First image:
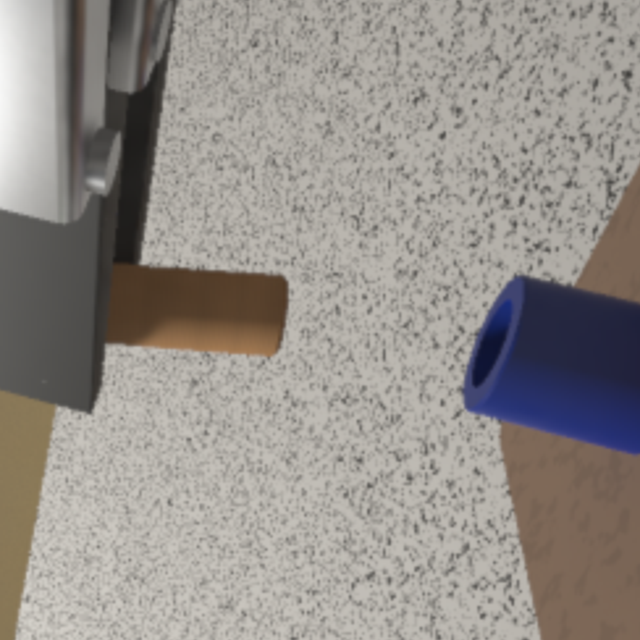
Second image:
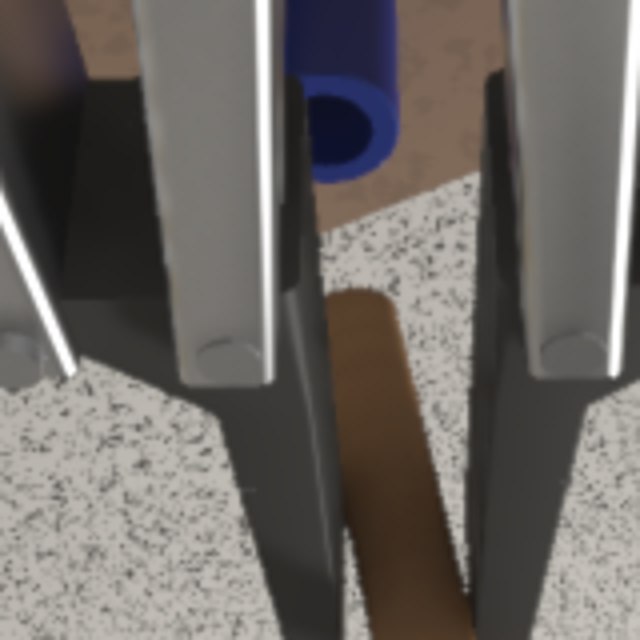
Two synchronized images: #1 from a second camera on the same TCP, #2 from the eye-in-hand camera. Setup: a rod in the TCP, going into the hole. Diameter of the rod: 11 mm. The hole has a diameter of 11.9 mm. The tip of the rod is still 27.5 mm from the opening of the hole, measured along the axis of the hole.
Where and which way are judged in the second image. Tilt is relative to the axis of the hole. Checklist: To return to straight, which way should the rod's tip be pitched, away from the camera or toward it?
The tip should be pitched 2.2° away from the camera.
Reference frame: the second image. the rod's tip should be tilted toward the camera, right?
no
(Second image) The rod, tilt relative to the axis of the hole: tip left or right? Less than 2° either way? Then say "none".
left
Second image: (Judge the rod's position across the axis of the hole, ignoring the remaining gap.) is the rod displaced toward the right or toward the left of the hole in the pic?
toward the right
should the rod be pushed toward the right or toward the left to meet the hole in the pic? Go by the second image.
toward the left
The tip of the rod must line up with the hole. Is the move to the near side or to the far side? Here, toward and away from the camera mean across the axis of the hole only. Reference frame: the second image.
near side
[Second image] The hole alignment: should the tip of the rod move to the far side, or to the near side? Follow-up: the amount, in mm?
near side, 1.4 mm
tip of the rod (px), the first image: [282, 316]
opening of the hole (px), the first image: [491, 344]
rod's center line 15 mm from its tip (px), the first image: [173, 308]
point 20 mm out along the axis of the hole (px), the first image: [343, 307]
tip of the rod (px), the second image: [348, 313]
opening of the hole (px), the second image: [325, 131]
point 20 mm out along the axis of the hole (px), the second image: [324, 254]
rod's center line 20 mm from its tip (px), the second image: [382, 458]
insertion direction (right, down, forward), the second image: [-0.02, -0.88, 0.48]
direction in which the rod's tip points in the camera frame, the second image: [-0.20, -0.88, 0.43]
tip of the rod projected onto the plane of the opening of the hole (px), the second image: [348, 141]
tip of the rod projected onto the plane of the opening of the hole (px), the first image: [483, 367]
